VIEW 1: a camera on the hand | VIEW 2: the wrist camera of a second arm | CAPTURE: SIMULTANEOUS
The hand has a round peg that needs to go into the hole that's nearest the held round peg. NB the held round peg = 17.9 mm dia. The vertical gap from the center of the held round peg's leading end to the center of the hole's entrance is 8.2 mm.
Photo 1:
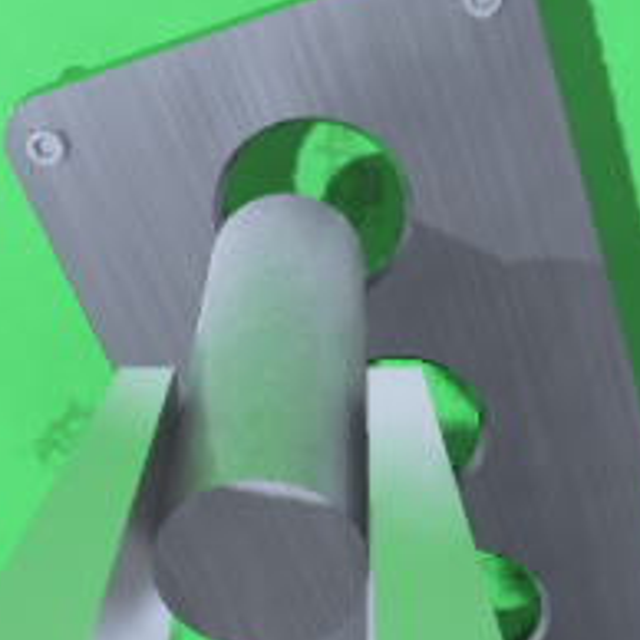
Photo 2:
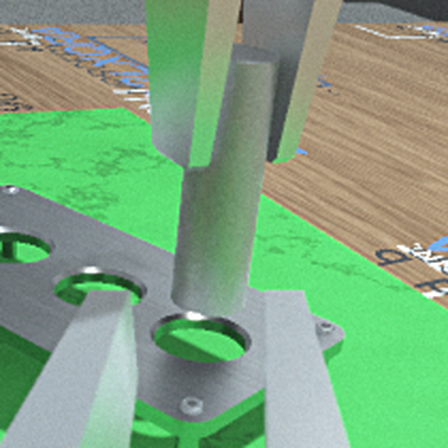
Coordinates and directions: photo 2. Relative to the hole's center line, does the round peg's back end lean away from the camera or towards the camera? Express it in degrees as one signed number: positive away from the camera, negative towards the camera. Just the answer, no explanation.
0
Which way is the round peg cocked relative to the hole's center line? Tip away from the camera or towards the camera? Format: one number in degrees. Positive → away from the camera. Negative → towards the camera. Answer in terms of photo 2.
0
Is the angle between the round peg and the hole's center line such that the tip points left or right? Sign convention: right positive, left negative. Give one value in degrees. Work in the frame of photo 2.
0
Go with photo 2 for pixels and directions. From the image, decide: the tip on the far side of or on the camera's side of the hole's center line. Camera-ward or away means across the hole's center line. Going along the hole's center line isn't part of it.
far side
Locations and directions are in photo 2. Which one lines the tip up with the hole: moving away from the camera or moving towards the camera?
towards
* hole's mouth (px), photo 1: [313, 214]
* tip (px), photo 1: [288, 265]
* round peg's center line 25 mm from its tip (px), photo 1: [278, 371]
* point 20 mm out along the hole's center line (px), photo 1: [309, 288]
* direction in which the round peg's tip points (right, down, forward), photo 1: [0.00, -0.56, 0.83]
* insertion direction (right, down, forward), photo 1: [0.00, -0.56, 0.83]
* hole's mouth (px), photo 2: [200, 336]
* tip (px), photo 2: [208, 299]
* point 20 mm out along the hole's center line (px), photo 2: [210, 260]
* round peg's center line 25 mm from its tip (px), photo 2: [220, 200]
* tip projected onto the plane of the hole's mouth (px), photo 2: [204, 329]
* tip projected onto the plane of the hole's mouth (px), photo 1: [291, 236]
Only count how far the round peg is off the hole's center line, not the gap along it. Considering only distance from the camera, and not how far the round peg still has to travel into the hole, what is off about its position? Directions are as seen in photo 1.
It is too far from the camera
